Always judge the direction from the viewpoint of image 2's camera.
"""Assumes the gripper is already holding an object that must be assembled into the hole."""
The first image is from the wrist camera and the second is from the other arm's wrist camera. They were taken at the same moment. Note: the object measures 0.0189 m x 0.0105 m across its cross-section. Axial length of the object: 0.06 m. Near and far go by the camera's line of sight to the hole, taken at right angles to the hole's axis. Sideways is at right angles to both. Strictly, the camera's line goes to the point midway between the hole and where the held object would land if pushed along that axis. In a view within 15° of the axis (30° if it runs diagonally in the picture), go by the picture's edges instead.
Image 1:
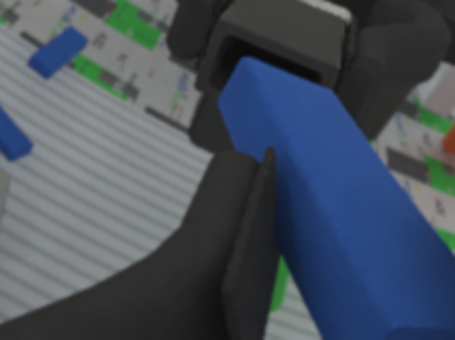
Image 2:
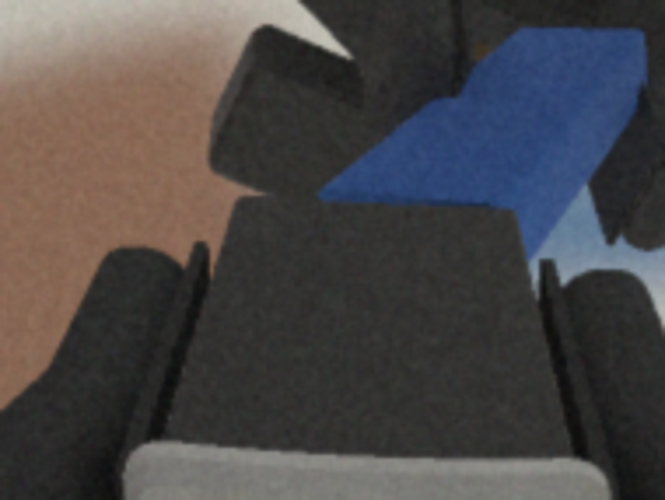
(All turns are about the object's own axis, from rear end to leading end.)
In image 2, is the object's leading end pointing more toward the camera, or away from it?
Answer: toward
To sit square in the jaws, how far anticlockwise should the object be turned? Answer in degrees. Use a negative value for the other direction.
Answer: -32.7
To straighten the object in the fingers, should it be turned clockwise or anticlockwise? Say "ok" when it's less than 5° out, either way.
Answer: clockwise
